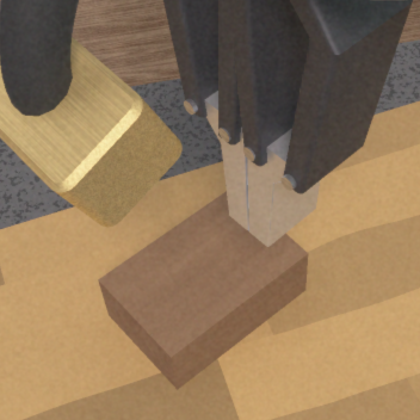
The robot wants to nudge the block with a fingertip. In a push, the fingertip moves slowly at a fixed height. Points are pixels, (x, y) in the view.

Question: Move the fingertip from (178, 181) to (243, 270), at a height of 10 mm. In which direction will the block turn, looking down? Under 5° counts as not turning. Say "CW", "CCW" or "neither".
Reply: CW
